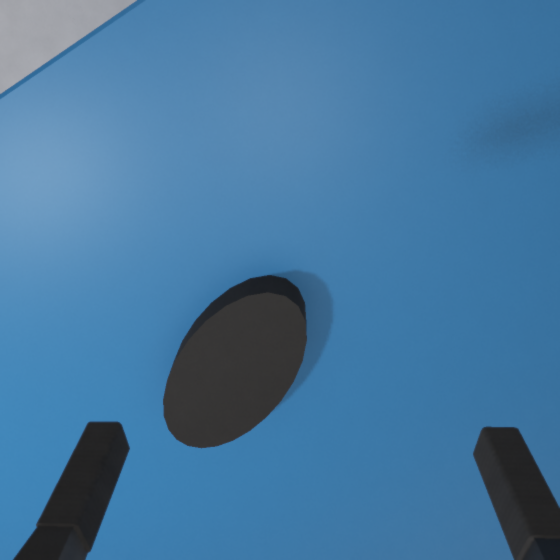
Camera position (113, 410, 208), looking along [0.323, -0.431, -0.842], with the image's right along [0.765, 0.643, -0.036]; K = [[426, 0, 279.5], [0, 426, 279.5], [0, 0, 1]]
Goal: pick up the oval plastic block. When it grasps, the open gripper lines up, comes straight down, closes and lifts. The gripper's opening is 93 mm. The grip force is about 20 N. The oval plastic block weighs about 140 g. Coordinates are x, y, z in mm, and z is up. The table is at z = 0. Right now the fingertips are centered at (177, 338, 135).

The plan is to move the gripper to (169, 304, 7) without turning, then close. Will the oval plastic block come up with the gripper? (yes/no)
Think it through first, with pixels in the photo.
Open fingertips: (161, 262) and (331, 261)
Their height above the table: 7 mm
Way in: clear.
Between the pads: nothing. They close 8 mm to the side of it.
Answer: no

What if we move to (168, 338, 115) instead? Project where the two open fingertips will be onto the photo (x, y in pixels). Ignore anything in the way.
(122, 367) and (433, 370)

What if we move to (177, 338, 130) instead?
(132, 420) and (469, 424)

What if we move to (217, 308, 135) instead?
(186, 531) and (472, 538)
